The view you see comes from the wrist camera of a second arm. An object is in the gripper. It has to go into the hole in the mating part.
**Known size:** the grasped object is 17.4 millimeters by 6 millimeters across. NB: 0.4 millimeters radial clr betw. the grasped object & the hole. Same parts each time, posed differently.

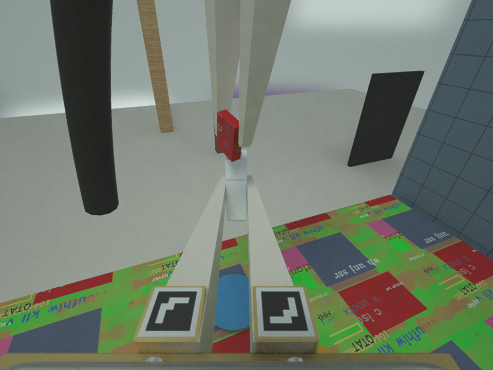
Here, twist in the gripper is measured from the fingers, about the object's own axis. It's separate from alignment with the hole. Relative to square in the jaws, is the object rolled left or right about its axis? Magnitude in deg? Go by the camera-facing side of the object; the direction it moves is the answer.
left, 1°
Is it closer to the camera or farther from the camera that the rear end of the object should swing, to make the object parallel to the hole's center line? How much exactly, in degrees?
farther, 25°
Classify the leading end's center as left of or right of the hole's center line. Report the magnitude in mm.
left, 5.3 mm
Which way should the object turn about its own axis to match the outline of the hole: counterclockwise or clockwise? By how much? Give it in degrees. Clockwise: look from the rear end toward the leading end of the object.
clockwise, 35°
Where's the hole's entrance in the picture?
(236, 154)
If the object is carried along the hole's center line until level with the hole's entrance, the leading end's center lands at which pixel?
(228, 159)
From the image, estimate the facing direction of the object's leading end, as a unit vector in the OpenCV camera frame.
[-0.09, 0.68, 0.72]

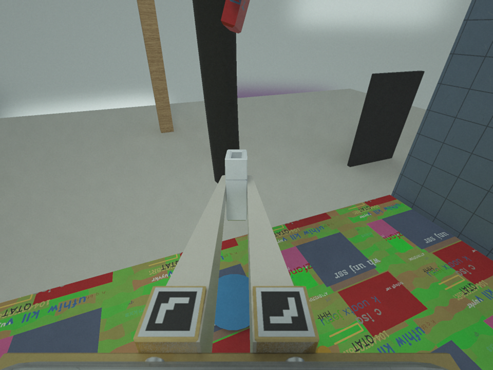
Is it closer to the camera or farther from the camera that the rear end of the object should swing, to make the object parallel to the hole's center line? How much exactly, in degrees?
farther, 6°
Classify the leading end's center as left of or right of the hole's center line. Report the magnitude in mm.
left, 2.1 mm
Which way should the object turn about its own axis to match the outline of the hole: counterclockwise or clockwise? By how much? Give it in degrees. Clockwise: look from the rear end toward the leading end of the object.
counterclockwise, 8°
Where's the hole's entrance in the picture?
(236, 154)
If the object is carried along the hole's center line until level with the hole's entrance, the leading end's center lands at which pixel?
(233, 169)
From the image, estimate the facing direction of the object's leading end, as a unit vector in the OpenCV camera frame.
[-0.31, 0.85, 0.43]

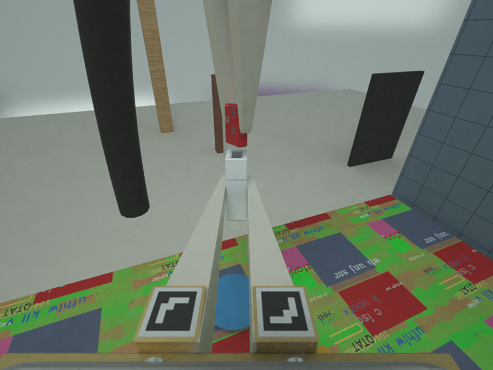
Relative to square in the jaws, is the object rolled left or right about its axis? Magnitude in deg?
0°
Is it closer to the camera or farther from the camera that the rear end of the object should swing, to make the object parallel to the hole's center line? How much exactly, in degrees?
closer, 1°
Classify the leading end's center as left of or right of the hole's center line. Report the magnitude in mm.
left, 0.2 mm
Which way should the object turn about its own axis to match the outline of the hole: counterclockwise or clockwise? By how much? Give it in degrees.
clockwise, 31°
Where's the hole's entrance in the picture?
(236, 154)
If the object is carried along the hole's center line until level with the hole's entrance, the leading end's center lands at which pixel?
(236, 155)
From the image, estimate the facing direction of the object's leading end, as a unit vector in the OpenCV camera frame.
[0.00, 0.93, 0.36]

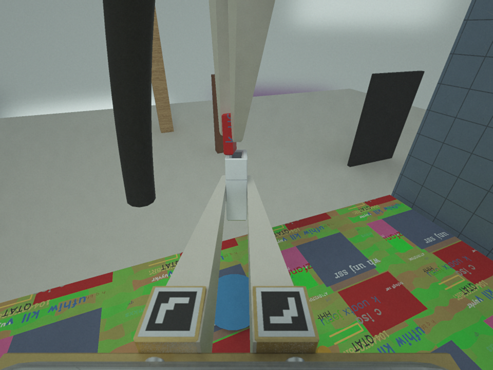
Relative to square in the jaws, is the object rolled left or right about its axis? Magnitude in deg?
left, 31°
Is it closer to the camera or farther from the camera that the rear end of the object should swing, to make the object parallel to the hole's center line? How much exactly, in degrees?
closer, 4°
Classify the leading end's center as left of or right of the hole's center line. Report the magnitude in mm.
left, 3.9 mm
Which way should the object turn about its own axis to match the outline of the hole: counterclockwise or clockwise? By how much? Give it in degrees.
counterclockwise, 6°
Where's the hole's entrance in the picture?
(236, 154)
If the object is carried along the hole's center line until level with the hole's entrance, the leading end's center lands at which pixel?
(230, 153)
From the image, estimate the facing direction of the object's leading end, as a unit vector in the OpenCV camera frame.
[0.03, 0.95, 0.30]
